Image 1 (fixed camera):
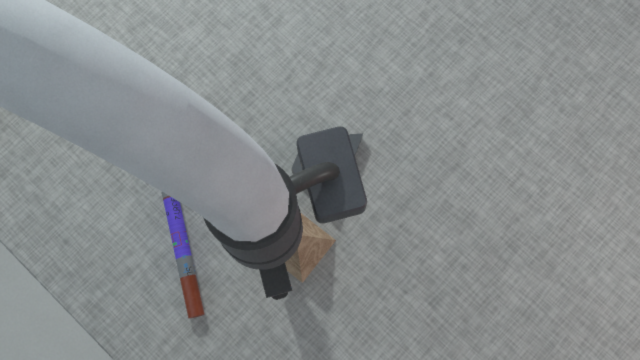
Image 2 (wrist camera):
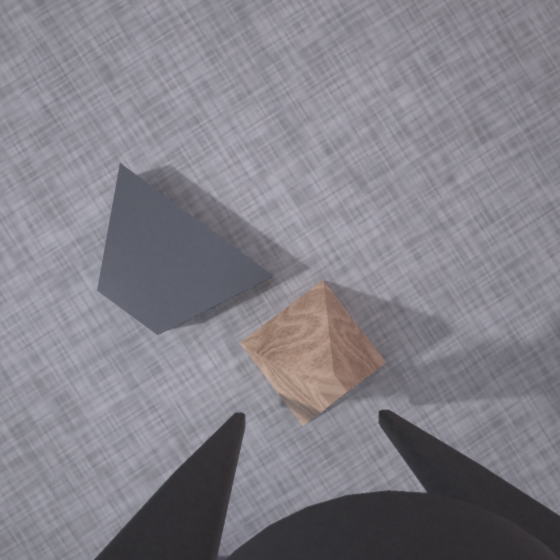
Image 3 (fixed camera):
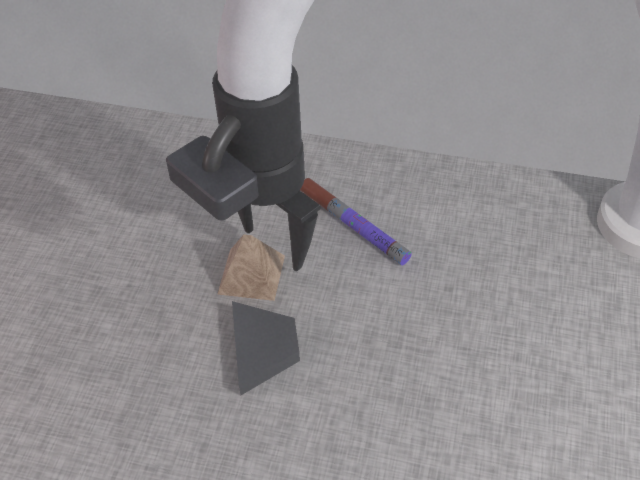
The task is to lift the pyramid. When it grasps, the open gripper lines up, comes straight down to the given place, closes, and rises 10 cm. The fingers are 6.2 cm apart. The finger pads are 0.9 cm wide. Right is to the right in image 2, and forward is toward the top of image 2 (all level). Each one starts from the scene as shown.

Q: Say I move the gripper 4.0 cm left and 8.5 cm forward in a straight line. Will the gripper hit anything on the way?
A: Yes.

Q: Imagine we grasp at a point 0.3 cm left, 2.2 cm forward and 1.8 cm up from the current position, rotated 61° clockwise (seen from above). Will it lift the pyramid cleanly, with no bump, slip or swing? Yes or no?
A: Yes

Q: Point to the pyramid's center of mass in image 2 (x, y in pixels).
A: (317, 360)
